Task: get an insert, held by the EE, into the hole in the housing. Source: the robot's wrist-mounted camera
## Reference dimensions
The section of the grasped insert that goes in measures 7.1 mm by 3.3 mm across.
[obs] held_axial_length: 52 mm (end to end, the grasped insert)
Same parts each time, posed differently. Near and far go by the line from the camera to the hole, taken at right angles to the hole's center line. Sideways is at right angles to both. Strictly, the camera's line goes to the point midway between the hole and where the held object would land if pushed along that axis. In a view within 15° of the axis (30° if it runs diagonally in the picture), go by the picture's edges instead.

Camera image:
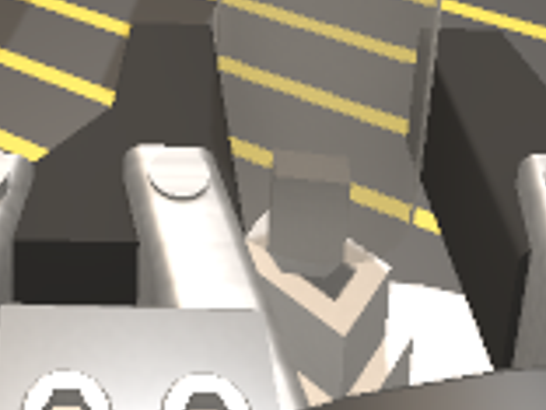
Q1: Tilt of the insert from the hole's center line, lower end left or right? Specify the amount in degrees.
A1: 3 deg left
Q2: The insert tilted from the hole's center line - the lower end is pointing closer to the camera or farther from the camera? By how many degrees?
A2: 7 deg closer
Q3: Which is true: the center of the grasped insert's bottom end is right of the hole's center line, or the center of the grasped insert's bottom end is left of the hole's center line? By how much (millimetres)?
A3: 0.8 mm left
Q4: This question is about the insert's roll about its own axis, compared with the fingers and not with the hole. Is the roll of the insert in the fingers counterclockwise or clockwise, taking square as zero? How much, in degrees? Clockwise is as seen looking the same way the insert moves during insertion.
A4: 7 deg clockwise
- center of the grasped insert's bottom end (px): (302, 266)
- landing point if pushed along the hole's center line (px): (302, 269)

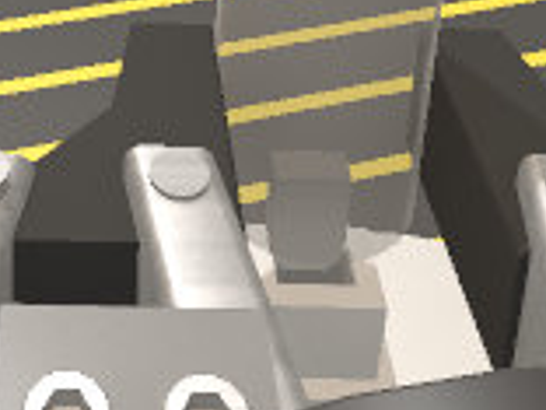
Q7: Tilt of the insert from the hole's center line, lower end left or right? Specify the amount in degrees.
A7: 1 deg right
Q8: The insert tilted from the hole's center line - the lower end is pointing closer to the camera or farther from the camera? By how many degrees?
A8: 2 deg closer
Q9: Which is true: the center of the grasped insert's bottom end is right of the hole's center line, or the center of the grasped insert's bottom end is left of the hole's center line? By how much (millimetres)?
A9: 1.2 mm left
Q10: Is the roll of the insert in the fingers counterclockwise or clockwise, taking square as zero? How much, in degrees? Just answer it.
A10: 0 deg
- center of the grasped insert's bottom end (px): (301, 261)
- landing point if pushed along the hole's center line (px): (299, 279)

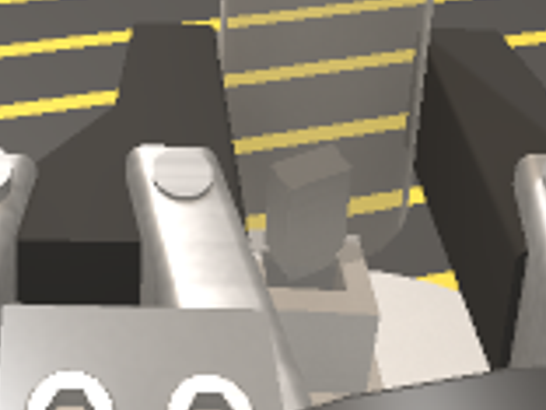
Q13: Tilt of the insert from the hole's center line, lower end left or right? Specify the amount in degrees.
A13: 3 deg right
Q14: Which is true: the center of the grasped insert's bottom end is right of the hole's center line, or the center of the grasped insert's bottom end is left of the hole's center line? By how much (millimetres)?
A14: 0.2 mm left
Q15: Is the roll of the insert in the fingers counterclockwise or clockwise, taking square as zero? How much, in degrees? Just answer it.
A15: 24 deg counterclockwise
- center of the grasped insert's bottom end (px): (302, 266)
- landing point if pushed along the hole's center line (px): (302, 268)

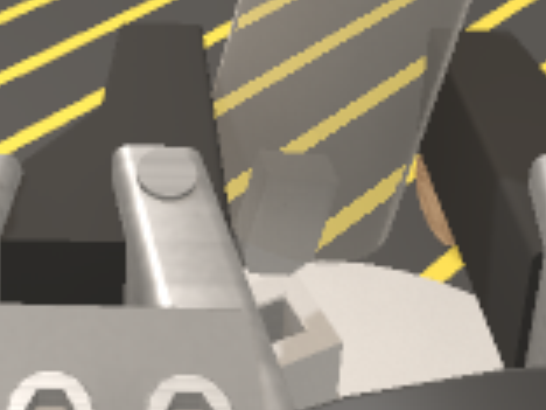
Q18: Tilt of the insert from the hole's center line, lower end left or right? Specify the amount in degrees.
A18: 11 deg left
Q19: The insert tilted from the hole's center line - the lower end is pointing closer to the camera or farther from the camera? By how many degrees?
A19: 4 deg closer
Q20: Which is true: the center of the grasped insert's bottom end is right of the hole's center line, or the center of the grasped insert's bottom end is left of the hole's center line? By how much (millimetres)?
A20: 0.1 mm left
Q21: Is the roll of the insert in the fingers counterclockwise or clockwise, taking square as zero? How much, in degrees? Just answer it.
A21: 8 deg counterclockwise
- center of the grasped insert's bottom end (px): (266, 266)
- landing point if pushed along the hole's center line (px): (261, 322)

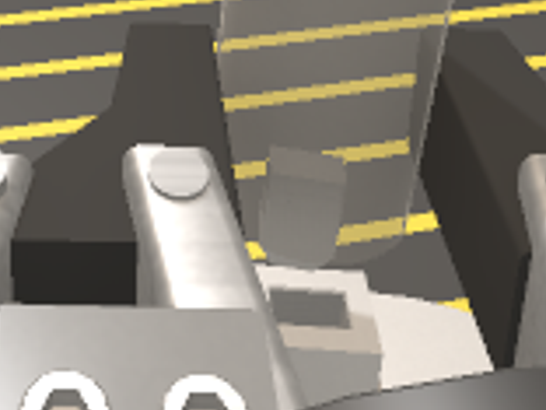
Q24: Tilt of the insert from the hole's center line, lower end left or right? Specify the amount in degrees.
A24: 2 deg left
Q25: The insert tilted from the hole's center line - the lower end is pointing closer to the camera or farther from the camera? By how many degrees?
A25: 1 deg farther
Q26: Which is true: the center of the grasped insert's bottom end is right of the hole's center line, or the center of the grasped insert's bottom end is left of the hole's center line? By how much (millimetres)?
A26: 2.2 mm left
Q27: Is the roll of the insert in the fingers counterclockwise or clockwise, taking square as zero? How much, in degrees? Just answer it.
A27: 7 deg clockwise
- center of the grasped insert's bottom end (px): (292, 259)
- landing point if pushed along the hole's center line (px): (287, 305)

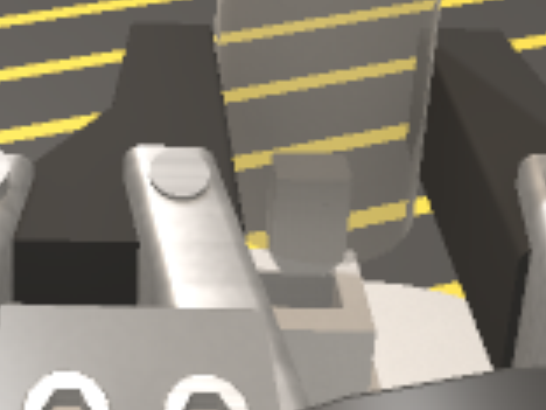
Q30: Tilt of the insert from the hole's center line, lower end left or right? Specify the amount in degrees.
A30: 0 deg
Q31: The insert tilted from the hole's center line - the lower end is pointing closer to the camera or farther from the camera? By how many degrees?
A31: 0 deg
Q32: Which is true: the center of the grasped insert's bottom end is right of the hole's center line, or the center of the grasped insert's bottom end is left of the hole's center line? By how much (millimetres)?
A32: 0.0 mm
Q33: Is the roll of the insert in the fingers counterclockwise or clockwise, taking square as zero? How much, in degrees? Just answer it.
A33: 0 deg
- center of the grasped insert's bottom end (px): (302, 266)
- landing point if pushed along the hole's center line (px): (300, 288)

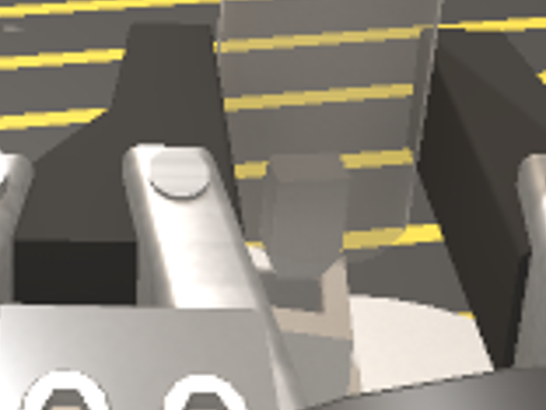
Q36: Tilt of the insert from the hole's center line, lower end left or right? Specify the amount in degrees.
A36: 2 deg left
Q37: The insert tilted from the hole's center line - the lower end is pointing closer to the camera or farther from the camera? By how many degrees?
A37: 2 deg closer
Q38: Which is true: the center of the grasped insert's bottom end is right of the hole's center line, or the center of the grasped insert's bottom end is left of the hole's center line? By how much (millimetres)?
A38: 1.2 mm right
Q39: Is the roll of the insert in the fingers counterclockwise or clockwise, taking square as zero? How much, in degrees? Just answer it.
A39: 7 deg counterclockwise
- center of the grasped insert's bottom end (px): (296, 269)
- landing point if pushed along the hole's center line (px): (295, 280)

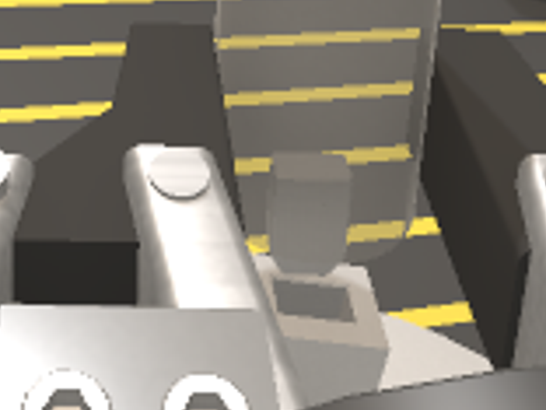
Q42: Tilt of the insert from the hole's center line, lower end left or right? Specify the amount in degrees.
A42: 7 deg right
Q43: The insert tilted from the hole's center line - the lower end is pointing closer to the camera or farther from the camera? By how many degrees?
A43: 3 deg farther
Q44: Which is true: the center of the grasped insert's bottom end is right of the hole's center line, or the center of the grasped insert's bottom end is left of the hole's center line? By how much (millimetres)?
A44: 1.8 mm left
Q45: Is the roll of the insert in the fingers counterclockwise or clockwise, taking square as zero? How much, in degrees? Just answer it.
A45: 0 deg
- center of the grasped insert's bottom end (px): (302, 266)
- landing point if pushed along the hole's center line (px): (297, 286)
